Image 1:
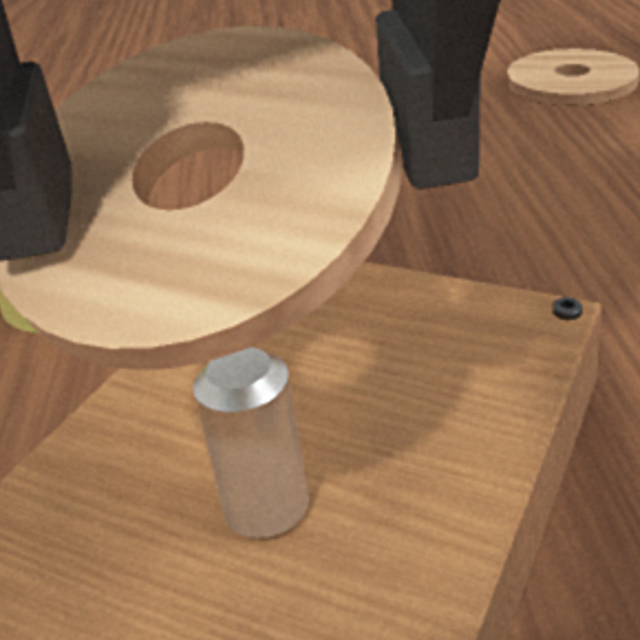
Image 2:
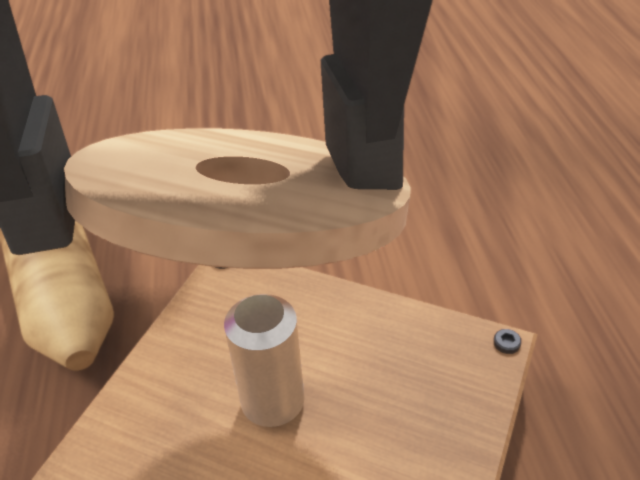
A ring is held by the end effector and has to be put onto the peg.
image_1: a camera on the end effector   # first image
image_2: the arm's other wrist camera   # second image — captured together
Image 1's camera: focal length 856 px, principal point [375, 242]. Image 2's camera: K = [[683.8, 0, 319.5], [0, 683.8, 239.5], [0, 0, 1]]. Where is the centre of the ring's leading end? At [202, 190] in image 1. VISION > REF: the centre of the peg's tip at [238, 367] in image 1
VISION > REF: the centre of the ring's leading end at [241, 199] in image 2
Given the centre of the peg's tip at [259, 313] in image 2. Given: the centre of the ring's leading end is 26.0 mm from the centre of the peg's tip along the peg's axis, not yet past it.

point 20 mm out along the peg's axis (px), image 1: [212, 237]
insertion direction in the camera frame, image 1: [0.08, 0.86, 0.51]
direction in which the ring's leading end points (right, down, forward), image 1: [0.21, 0.60, 0.77]
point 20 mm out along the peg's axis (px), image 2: [245, 227]
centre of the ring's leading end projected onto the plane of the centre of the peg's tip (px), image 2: [259, 316]
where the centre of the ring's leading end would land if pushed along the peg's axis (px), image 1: [237, 363]
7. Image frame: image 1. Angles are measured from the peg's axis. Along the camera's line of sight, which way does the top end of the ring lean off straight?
Toward the camera
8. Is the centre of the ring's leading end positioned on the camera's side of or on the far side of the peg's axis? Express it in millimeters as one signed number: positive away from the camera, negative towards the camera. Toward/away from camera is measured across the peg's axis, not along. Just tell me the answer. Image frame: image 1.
0.8
